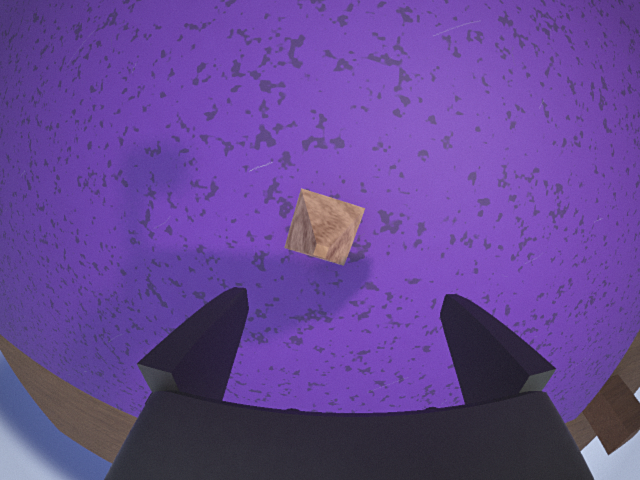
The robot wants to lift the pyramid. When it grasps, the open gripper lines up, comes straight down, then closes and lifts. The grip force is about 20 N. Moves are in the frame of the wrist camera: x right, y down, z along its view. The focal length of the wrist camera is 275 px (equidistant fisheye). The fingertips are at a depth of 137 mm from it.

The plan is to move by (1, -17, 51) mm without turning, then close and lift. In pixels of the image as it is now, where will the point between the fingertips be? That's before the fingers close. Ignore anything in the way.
(342, 263)

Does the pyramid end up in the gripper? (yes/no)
no

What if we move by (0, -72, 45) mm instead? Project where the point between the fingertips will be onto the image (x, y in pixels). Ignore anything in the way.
(340, 181)

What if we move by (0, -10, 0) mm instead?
(347, 286)

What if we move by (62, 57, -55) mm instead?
(489, 441)

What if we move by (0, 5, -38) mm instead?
(356, 338)
